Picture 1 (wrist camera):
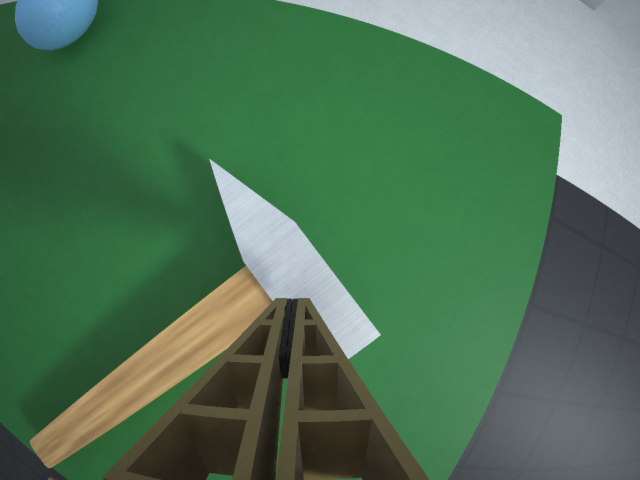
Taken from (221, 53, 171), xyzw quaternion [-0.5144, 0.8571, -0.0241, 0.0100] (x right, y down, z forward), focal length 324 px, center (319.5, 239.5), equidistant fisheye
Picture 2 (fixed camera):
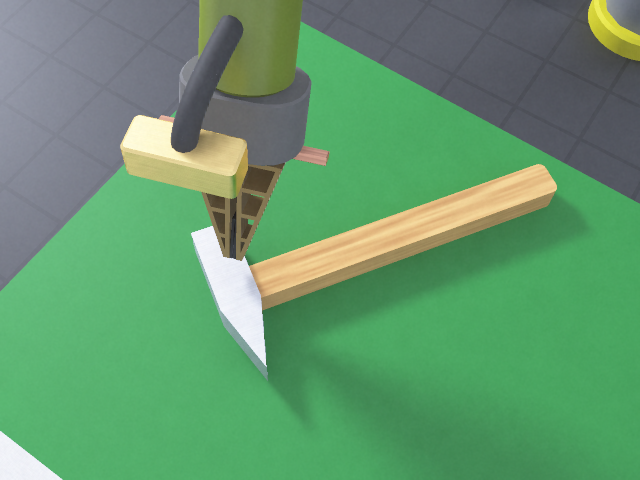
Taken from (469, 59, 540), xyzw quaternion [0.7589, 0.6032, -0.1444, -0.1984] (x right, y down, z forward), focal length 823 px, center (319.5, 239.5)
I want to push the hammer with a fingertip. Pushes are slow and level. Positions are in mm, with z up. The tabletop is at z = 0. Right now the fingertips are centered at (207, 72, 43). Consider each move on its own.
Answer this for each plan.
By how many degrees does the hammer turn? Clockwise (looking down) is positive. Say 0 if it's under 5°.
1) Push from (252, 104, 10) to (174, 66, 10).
-58
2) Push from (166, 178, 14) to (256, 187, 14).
32
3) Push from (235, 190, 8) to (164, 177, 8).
-32
